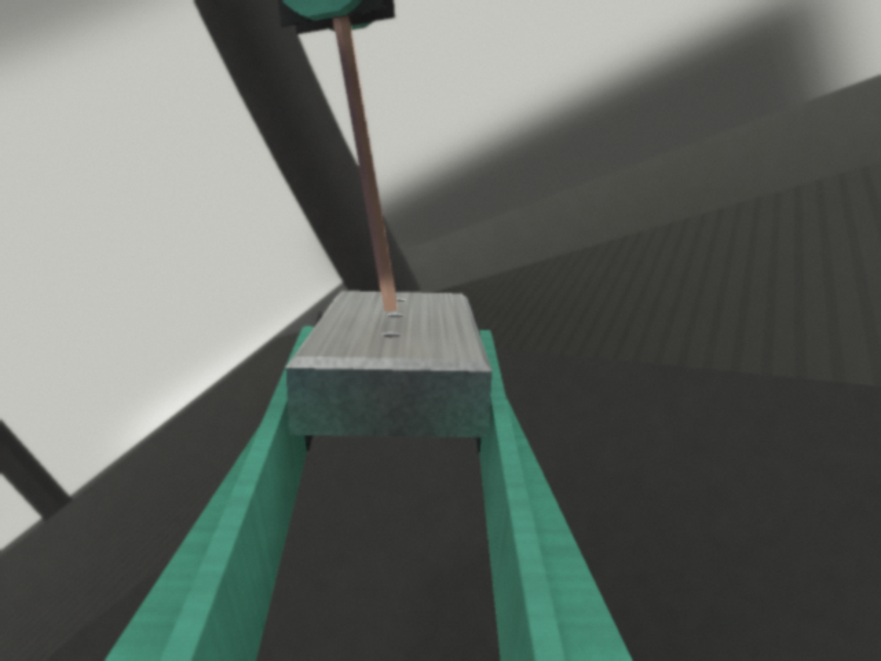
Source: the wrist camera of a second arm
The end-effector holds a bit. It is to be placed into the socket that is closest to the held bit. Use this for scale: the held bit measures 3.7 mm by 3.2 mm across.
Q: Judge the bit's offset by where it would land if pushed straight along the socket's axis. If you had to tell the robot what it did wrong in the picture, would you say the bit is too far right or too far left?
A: I'd say it's too far left.

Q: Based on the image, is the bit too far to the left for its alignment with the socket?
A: Yes

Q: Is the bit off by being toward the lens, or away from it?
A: Toward the lens, 3.6 mm.

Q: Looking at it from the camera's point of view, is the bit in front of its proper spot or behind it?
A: front

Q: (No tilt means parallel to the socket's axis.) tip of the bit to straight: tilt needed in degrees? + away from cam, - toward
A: -10°

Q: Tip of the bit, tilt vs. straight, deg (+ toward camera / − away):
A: -10°

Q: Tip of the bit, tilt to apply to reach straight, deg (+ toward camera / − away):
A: 10°

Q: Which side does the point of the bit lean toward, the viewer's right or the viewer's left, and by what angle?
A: The viewer's right, 9°

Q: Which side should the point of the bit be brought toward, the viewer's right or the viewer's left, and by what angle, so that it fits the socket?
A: The viewer's left, 9°

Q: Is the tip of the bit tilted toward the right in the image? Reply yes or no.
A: yes
